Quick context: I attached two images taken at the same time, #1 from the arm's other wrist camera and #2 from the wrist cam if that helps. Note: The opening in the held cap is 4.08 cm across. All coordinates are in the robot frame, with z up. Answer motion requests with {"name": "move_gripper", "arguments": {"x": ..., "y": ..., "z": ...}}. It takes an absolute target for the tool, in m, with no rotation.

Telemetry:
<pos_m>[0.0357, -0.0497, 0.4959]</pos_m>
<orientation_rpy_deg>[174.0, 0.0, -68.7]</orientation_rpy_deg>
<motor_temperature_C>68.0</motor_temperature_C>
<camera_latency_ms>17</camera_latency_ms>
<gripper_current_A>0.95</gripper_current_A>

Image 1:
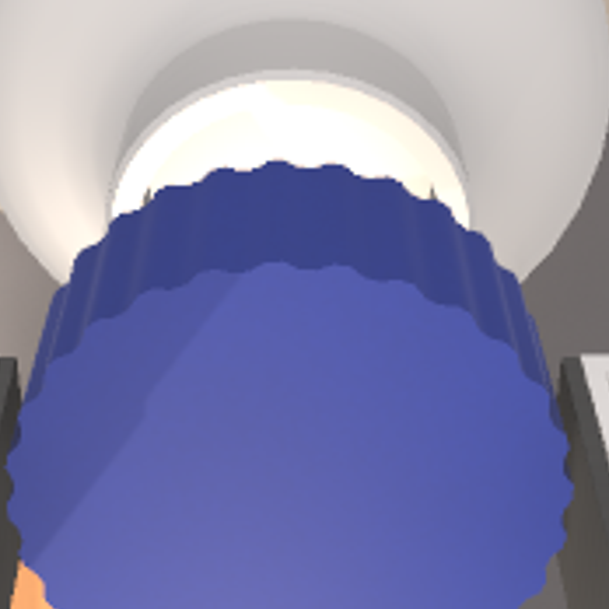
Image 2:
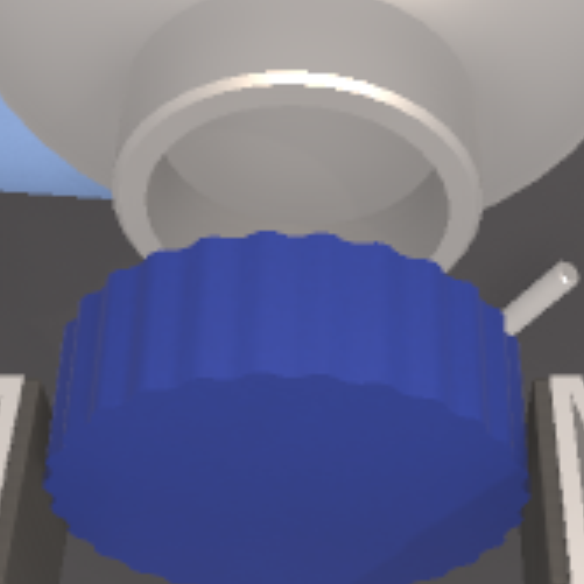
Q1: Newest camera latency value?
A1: 17 ms

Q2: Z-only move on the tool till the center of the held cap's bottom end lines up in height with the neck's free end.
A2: {"name": "move_gripper", "arguments": {"x": 0.0357, "y": -0.0497, "z": 0.4753}}
